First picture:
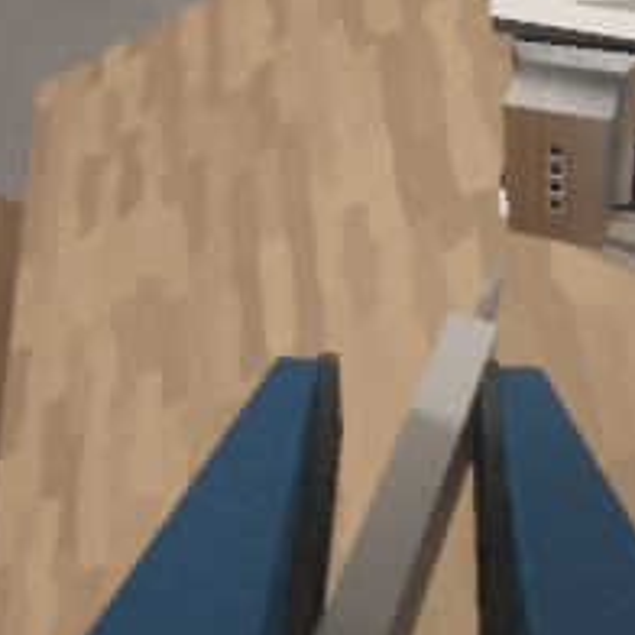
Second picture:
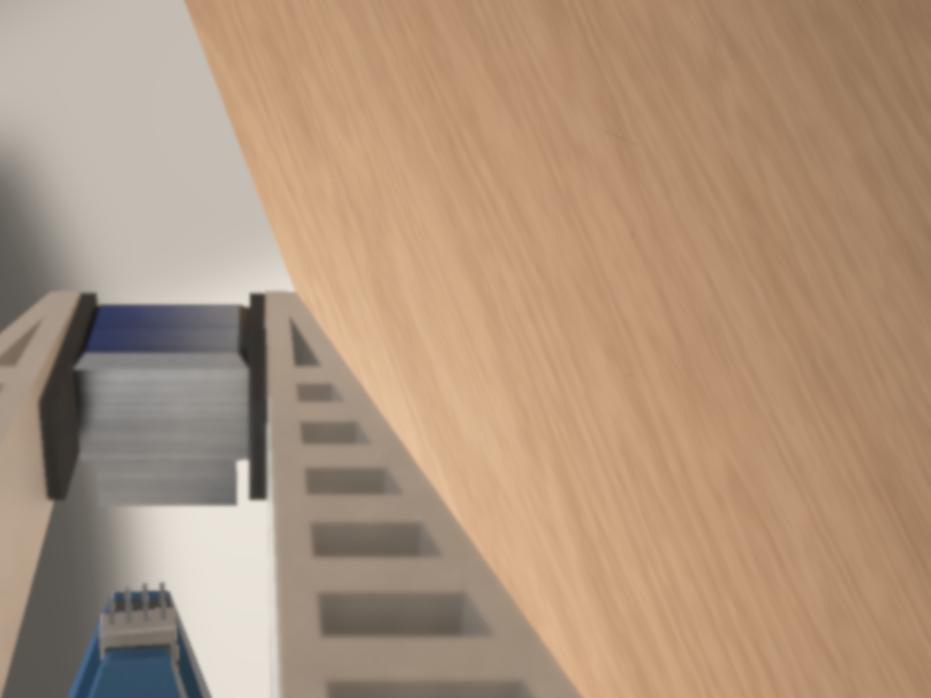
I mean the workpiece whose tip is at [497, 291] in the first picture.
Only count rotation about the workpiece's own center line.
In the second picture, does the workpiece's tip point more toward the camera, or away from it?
toward
